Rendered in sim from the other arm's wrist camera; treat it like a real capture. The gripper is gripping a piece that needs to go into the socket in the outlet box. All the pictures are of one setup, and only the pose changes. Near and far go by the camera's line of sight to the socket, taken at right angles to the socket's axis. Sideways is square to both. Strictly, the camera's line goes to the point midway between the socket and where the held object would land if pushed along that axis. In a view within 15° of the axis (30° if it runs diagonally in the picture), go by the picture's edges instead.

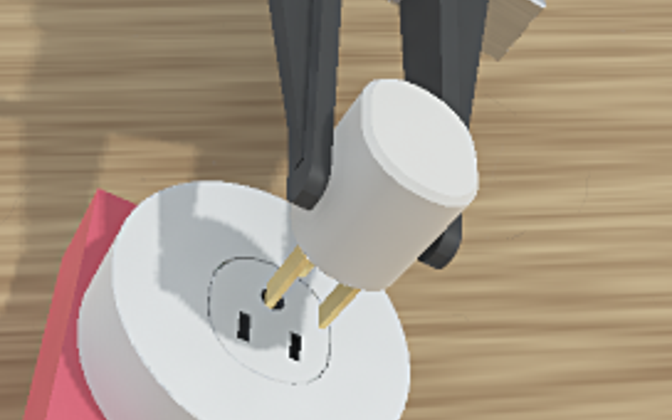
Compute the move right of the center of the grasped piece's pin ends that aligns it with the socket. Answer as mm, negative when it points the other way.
0.0

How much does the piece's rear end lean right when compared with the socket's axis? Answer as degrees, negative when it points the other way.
0

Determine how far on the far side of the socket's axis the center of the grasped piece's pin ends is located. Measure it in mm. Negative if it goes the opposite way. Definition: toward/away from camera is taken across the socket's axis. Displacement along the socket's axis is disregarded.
0.0

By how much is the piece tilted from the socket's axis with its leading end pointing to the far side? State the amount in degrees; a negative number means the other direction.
0

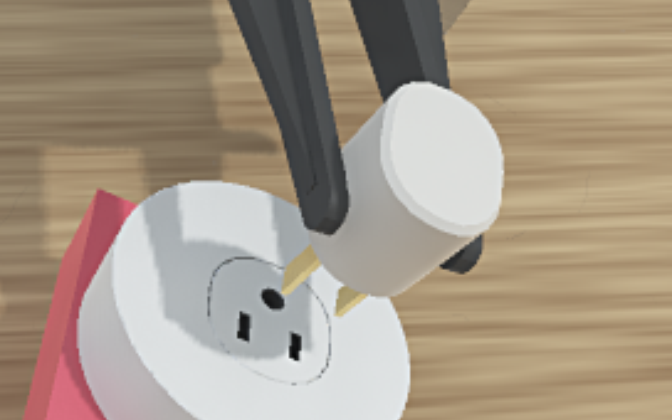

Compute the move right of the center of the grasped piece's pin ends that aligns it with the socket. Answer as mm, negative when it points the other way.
-0.9

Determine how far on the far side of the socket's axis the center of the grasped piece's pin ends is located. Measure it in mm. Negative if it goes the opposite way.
2.2

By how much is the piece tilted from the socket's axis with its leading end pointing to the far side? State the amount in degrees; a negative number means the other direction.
11

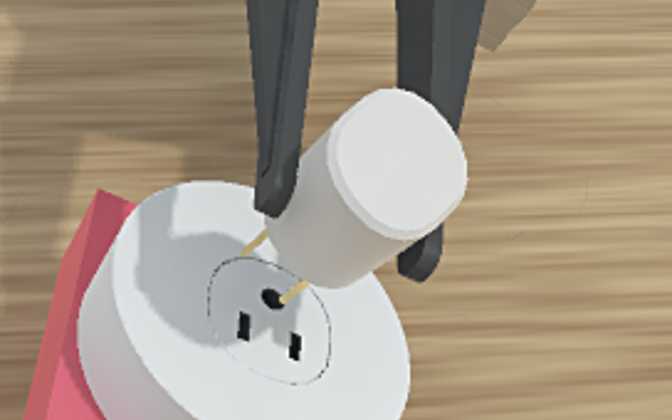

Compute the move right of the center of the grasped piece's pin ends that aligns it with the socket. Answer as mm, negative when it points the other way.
6.1

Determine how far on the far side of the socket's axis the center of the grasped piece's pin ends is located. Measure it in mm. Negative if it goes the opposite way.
4.5

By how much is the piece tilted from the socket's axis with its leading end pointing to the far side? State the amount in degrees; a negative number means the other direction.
16

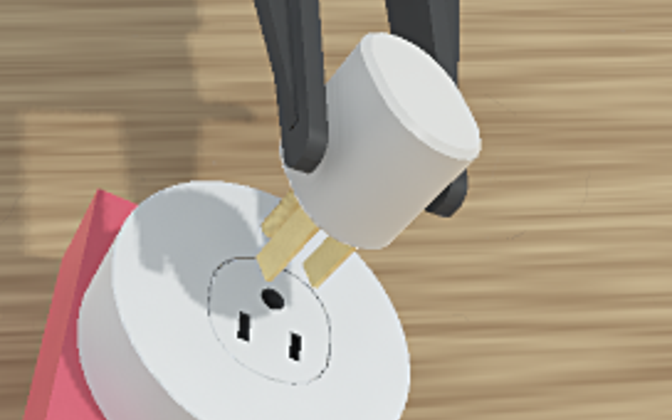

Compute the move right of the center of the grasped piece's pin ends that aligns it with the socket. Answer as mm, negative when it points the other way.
7.7

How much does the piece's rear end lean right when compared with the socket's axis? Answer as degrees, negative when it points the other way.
3

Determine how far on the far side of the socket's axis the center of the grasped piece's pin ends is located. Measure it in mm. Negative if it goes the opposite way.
0.2

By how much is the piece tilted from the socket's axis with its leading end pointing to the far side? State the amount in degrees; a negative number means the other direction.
-6

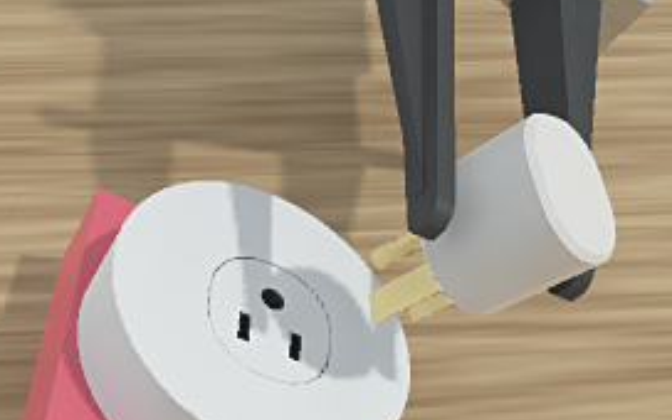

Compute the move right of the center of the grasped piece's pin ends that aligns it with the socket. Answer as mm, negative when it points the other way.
-13.6

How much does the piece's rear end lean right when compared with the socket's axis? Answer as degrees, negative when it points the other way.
16

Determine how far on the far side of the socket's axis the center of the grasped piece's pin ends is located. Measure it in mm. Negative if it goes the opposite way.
10.1

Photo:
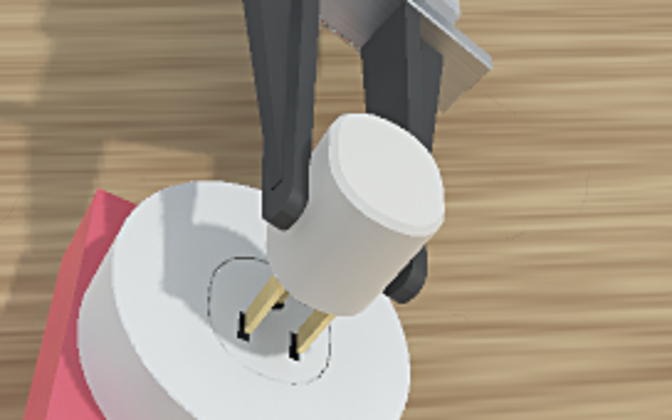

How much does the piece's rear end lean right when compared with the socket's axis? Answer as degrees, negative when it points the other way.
-1

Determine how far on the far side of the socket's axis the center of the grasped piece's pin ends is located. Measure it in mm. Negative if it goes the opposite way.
-0.2

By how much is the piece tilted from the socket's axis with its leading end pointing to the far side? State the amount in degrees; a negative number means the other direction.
0

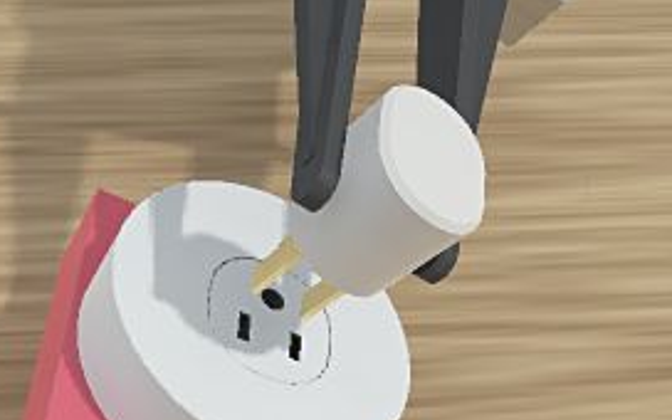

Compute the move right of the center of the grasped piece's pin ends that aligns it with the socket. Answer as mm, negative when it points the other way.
4.2

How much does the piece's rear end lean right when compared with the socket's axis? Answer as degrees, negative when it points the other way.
10

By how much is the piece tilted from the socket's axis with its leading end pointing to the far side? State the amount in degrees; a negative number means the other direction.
3
